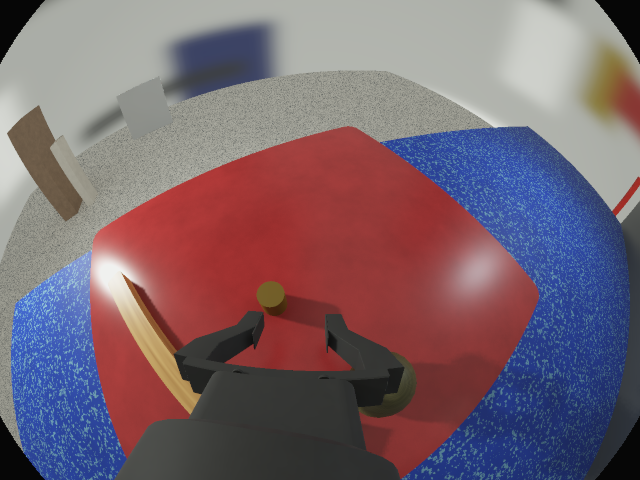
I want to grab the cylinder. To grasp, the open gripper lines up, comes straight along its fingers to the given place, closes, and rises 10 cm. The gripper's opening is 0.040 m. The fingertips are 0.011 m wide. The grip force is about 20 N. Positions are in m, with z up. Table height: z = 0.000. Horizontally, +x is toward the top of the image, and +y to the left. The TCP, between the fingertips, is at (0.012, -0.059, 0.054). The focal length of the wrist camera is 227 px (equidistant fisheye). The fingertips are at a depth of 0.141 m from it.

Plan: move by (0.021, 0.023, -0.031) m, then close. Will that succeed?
No.
